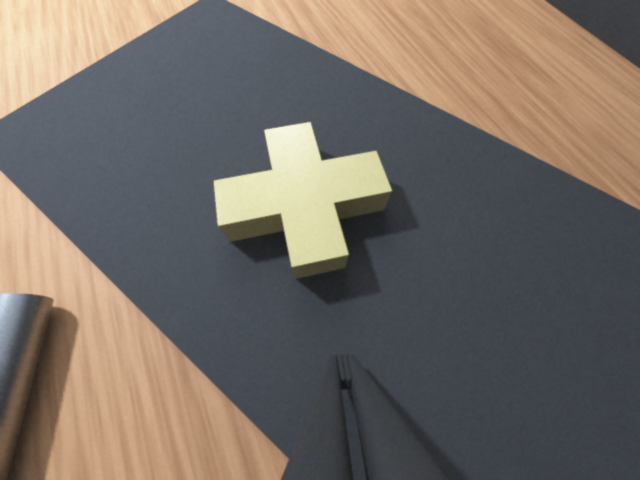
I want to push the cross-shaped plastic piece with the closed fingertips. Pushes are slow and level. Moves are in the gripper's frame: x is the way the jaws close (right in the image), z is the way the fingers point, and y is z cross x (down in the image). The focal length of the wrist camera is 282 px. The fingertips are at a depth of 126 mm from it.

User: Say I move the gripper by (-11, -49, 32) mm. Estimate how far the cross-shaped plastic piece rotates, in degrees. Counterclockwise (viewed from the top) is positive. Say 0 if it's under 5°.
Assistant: 0

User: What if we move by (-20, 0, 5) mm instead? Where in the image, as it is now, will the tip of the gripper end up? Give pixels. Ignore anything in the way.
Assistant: (296, 353)
